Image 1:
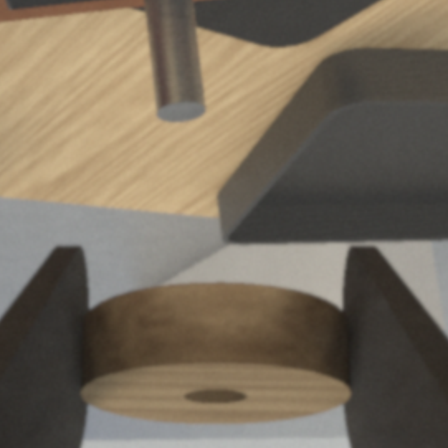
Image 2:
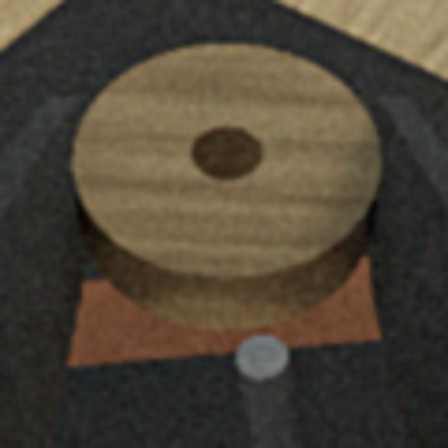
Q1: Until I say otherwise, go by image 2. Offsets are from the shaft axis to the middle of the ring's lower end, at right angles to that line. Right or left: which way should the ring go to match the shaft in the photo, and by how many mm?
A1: Right, 1 mm
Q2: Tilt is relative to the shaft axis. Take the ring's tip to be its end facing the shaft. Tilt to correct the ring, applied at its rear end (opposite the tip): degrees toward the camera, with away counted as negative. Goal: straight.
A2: -3°
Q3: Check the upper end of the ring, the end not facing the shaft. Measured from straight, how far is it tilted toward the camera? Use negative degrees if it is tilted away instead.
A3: 3°
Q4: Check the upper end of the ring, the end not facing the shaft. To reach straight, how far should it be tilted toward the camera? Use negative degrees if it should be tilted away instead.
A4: -3°
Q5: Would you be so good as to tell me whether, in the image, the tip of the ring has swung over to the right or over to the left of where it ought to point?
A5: It has swung 6° over to the left.
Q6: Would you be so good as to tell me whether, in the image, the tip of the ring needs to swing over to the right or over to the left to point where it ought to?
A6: It needs to swing 6° over to the right.
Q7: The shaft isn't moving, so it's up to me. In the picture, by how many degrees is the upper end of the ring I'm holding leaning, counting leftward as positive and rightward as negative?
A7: -6°
